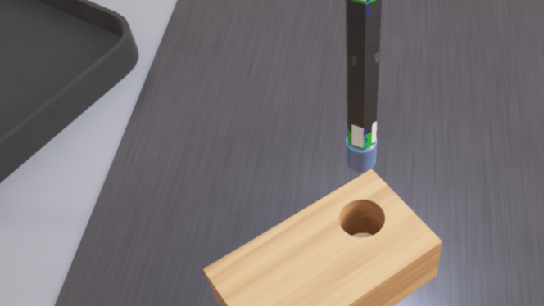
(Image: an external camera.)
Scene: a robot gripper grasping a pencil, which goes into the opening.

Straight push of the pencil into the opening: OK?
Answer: No. Shift the pencil 5.0 mm nearer to the camera. Then guide it straight in.
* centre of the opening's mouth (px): (362, 218)
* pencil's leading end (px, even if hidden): (360, 162)
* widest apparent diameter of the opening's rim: 46 px
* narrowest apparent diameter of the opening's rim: 38 px
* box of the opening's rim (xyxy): [338, 199, 385, 237]
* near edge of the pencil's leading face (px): (361, 171)
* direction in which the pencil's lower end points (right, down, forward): [-0.03, 0.60, 0.80]
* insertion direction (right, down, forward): [-0.01, 0.62, 0.78]
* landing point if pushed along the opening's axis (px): (362, 206)
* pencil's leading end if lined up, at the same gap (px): (361, 174)
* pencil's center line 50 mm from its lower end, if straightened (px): (358, 41)
